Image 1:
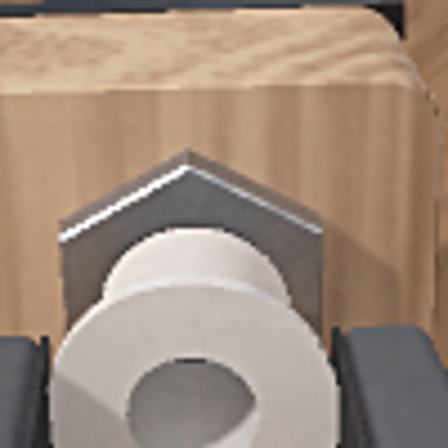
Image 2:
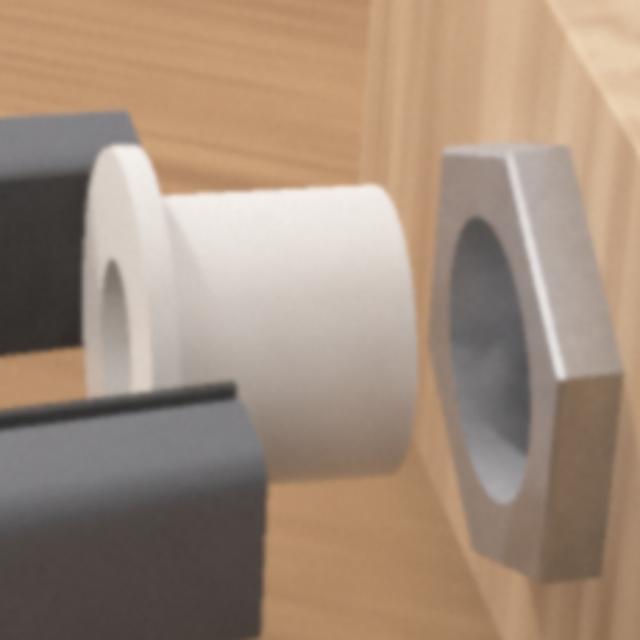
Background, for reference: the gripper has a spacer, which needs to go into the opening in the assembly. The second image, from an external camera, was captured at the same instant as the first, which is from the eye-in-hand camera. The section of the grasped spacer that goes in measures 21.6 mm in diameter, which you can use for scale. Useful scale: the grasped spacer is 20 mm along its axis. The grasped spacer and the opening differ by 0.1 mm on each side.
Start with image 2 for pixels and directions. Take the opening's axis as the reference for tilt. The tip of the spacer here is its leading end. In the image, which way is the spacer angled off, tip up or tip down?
Tip down
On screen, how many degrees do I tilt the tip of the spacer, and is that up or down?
2°, up
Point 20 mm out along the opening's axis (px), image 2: (231, 387)
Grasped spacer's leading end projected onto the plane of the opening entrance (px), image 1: (194, 274)
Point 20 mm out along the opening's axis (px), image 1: (195, 400)
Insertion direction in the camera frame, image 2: [0.95, -0.07, 0.31]
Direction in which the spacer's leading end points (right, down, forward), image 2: [0.95, -0.03, 0.30]
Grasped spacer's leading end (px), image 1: (195, 313)
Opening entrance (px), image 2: (488, 359)
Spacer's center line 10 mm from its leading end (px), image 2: (249, 339)
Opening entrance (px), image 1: (192, 302)
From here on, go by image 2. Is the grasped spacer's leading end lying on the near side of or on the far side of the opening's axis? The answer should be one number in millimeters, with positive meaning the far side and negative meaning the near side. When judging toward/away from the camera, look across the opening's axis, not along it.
-3
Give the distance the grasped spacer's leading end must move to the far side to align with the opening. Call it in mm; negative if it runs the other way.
+3
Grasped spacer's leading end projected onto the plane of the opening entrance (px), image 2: (493, 319)
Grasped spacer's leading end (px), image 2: (381, 330)
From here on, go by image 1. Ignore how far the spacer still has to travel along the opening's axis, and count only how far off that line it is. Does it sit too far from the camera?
No.
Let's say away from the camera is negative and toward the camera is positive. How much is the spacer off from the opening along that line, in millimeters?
+4 mm
